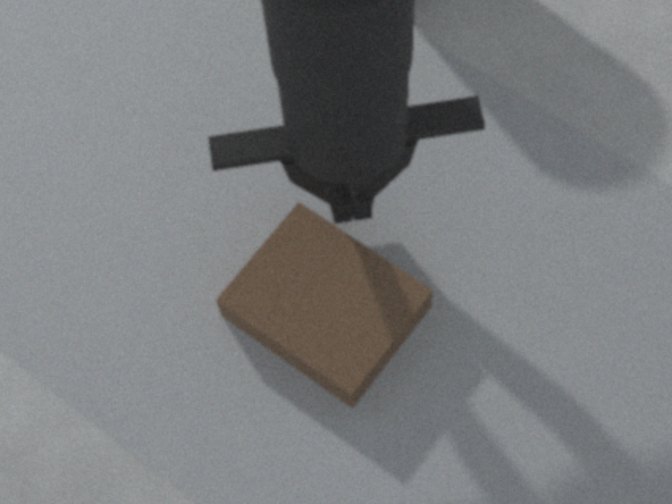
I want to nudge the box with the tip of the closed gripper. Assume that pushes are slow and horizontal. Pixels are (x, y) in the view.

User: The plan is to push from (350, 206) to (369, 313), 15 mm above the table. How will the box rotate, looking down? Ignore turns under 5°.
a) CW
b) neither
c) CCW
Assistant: a
